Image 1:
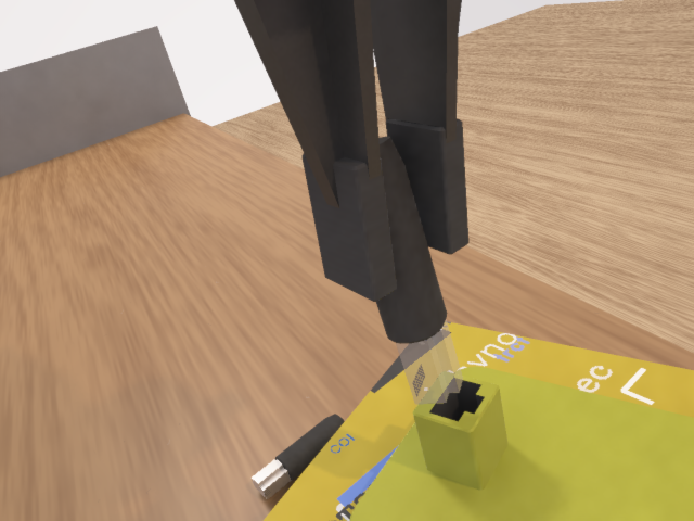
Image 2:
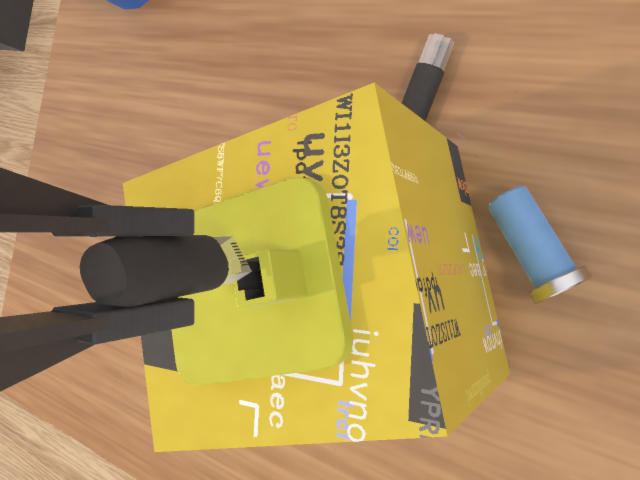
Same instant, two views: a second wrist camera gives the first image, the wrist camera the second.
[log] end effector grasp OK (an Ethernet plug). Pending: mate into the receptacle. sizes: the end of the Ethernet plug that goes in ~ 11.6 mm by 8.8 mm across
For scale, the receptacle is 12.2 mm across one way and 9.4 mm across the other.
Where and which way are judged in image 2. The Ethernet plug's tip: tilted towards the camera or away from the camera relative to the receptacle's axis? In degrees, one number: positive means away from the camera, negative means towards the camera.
10.1
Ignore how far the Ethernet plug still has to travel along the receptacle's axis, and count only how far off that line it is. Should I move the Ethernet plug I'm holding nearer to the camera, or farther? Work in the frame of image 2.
I should move it nearer.
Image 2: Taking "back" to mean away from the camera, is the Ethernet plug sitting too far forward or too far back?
too far back
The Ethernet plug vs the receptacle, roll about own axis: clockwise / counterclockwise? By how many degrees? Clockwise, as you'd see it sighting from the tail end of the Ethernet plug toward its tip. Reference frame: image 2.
17.9 deg counterclockwise
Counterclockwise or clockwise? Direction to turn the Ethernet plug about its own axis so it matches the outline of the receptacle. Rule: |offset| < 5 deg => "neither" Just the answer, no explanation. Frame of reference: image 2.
Clockwise
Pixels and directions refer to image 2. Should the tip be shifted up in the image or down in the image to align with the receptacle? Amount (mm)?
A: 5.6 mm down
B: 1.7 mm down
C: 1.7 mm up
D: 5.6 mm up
A
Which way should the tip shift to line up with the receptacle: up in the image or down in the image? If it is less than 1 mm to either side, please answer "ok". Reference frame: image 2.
Down
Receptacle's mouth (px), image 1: (455, 398)
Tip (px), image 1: (436, 387)
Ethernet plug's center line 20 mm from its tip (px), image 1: (411, 304)
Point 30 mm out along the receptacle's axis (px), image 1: (433, 287)
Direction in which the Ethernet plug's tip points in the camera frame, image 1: [0.30, 0.91, 0.28]
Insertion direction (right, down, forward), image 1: [0.24, 0.86, 0.45]
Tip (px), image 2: (234, 259)
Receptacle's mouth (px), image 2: (252, 278)
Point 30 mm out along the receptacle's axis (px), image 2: (181, 280)
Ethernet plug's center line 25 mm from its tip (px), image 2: (185, 264)
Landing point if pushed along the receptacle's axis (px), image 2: (250, 259)
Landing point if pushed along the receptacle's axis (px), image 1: (442, 415)
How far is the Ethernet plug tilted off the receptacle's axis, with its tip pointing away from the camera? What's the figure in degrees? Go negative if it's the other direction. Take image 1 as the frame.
-10.0
